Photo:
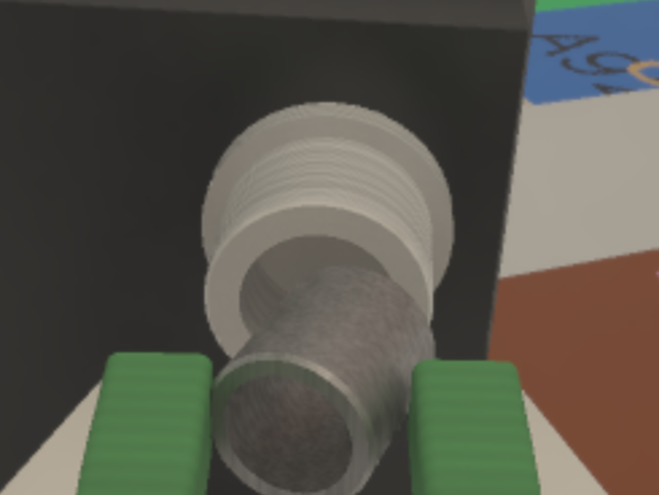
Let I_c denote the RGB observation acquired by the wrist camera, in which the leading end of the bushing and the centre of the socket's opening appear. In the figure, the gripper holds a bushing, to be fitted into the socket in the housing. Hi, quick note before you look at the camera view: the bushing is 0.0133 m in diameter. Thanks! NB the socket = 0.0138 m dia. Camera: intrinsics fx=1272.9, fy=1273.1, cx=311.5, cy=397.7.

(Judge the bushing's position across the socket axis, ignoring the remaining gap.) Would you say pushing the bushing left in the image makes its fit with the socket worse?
No
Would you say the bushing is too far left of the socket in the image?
No
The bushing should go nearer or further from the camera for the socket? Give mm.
Further, 1 mm.
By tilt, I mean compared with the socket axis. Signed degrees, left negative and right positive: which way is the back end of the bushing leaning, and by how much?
-18°
